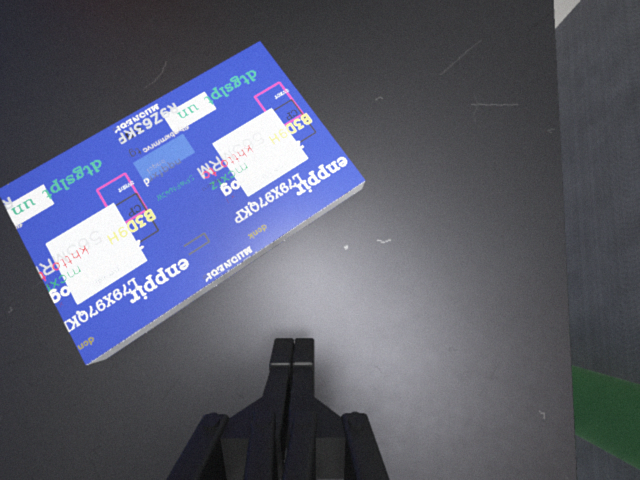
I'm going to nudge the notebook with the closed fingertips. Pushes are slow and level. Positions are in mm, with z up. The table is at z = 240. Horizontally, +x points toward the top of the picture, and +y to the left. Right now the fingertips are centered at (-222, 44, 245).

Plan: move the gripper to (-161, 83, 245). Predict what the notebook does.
It slides along with almost no turn.
